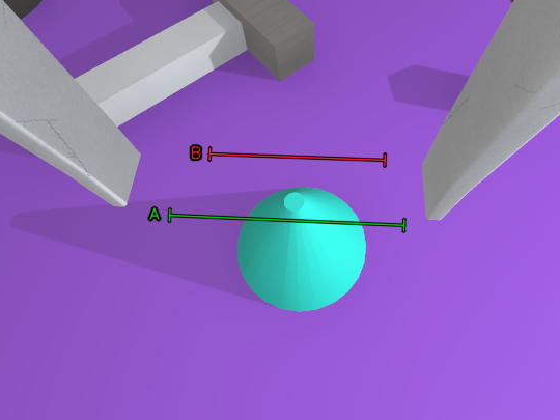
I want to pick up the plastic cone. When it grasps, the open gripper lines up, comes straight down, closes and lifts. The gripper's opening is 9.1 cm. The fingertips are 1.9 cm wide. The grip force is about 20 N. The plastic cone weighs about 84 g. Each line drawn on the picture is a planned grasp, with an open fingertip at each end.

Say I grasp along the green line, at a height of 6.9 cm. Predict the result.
The fingers miss it, and close on air.
